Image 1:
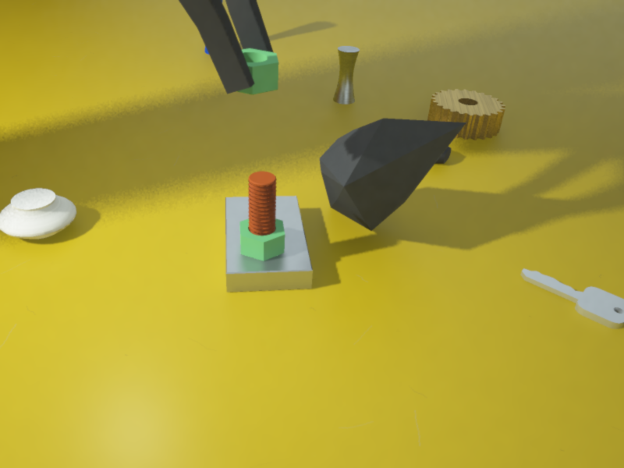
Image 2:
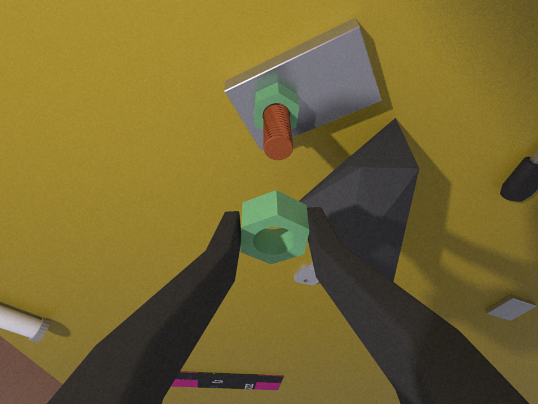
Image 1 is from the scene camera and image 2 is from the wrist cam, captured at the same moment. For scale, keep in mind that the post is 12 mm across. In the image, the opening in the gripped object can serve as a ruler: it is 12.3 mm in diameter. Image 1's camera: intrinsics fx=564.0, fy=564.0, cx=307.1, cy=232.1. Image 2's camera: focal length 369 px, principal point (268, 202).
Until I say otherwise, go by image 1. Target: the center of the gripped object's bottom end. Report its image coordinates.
(251, 84)
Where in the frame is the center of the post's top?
(262, 177)
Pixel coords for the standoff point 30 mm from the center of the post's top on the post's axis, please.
(262, 108)
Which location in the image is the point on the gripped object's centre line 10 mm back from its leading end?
(251, 57)
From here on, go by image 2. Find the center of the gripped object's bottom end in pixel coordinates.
(273, 215)
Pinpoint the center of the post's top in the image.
(278, 149)
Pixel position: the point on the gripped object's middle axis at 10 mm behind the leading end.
(274, 240)
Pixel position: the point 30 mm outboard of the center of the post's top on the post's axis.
(281, 201)
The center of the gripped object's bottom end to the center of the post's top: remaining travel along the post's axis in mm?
40 mm
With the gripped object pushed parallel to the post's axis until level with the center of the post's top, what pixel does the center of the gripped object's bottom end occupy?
(270, 141)
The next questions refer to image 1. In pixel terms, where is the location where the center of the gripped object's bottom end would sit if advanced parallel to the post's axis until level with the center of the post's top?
(251, 179)
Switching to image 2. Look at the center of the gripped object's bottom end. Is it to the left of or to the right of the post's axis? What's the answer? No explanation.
left
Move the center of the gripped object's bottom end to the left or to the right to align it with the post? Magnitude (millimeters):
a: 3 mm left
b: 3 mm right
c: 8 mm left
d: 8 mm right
b
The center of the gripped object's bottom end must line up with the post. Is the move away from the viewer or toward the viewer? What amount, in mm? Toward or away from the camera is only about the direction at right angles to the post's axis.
4 mm away
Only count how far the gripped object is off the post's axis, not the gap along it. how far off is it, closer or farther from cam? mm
closer, 4 mm
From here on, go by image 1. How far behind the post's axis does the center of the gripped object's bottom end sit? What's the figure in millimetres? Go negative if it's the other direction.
-2
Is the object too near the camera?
Yes
